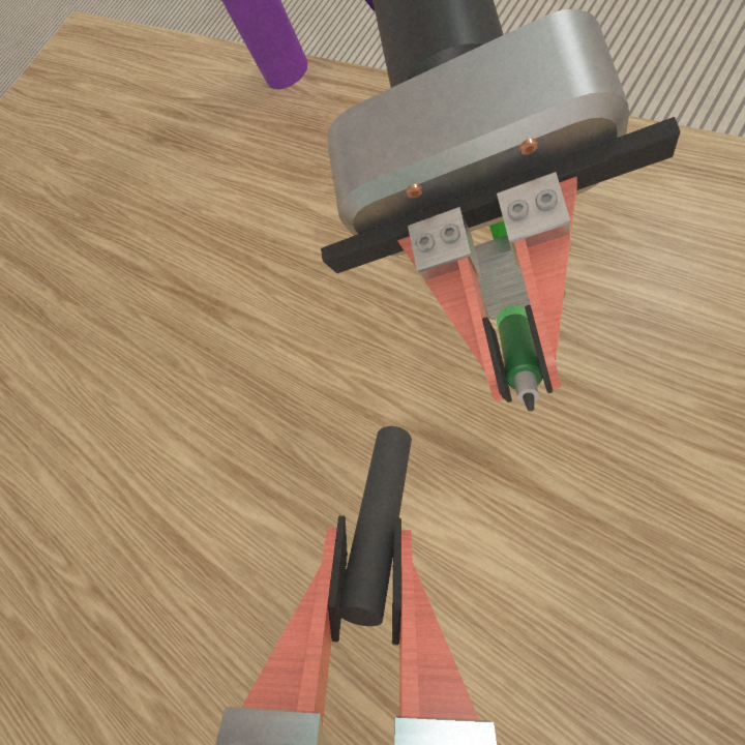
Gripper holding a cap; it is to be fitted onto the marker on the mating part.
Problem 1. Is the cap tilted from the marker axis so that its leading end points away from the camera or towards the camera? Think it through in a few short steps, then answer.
Leading end at (394, 436)
50 mm back along its center line: (362, 601)
If it were straight, that would be at (378, 597)
The difference has a component of 6.2 px away from the camera
At about 2.16 px/mm, that's 6.2 / 2.16 = 2.9 mm
Its tail end leans asin(2.9 / 50) = 3° that way, so its leading end points towards the camera
So: towards
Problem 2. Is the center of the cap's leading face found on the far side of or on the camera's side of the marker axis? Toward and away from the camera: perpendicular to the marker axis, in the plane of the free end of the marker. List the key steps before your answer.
Leading end at (394, 436), marker at (530, 409)
Gap along the axis ≈ 0.7 mm
Pushed straight on, it lands at (394, 435)
Its miss has a component of 22.9 px away from the camera
Scale that way ≈ 2.41 px/mm
Offset = 22.9 / 2.41 = 9.5 mm
So: far side
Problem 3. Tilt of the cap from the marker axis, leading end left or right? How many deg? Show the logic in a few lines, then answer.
Leading end at (394, 436)
50 mm back along its center line: (362, 601)
If it were straight, that would be at (378, 597)
The difference has a component of 18.0 px left
At about 4.25 px/mm, that's 18.0 / 4.25 = 4.2 mm
Its tail end leans asin(4.2 / 50) = 5° that way, so its leading end points right
So: 5° right
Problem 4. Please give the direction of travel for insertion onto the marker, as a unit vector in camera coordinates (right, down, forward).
[0.11, -0.64, 0.76]
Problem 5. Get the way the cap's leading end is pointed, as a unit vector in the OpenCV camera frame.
[0.18, -0.69, 0.70]
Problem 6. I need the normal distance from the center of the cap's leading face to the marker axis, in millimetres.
40.8
